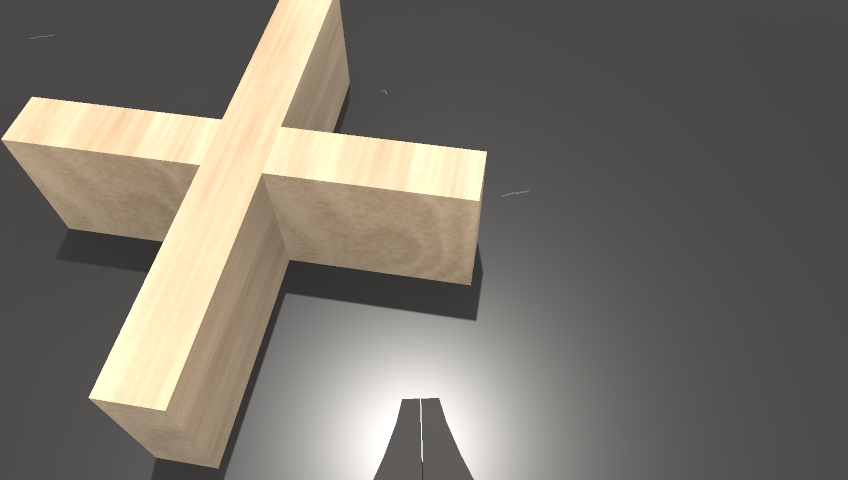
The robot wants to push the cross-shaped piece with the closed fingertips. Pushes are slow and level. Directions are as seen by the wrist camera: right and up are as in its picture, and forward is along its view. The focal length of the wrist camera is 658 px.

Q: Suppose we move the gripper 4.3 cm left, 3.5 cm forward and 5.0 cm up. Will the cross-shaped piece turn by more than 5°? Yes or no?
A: No
